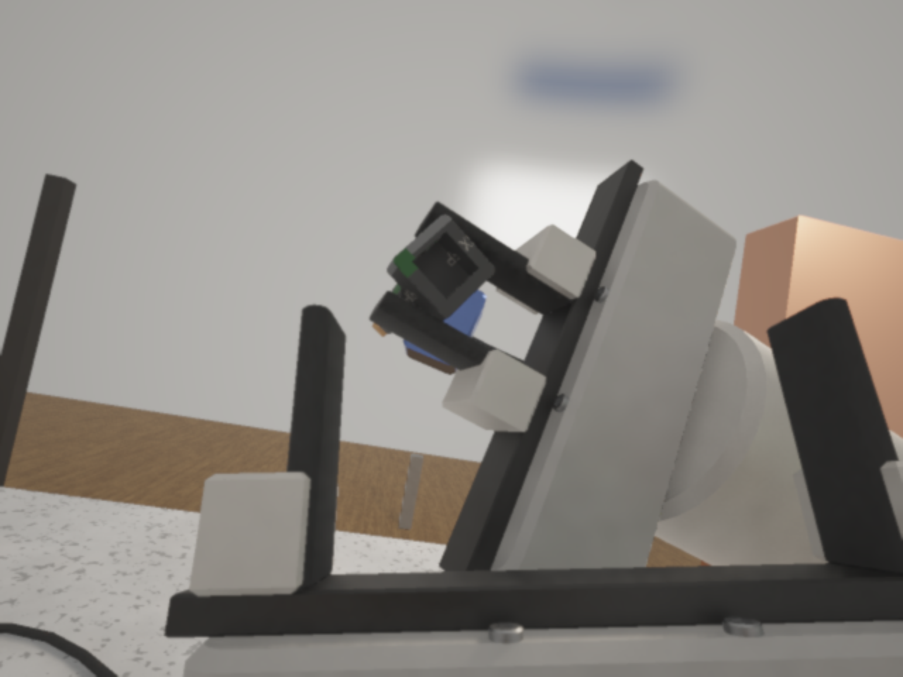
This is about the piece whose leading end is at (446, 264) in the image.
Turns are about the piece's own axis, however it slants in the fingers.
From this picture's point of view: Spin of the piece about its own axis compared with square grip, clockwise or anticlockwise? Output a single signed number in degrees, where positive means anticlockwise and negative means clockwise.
-18.3
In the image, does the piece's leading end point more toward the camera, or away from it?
Toward
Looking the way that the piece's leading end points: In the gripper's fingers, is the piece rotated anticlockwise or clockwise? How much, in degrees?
18.3° anticlockwise
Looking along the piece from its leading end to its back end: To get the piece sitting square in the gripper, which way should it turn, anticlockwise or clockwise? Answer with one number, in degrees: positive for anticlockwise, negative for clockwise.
18.3
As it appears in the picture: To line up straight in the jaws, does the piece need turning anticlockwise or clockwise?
Anticlockwise
